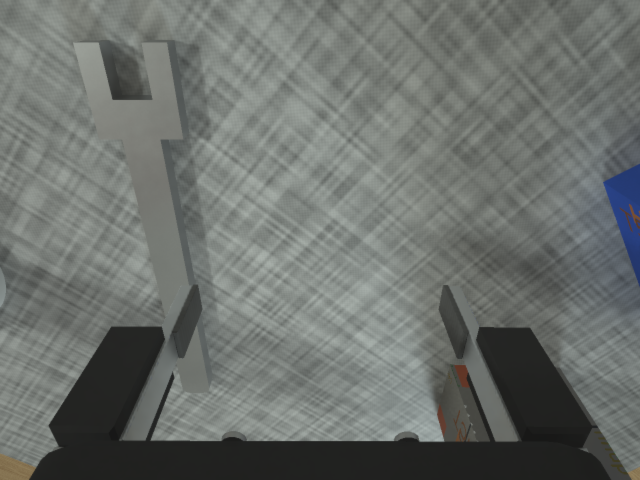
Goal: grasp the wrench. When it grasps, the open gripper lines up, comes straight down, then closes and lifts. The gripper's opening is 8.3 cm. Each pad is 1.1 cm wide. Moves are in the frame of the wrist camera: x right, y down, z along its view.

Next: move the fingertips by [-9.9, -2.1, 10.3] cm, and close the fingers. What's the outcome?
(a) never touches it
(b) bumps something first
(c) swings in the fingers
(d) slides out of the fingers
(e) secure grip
e

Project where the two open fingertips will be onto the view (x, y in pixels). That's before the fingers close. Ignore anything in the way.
[82, 237] and [222, 237]

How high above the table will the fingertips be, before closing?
0.6 cm
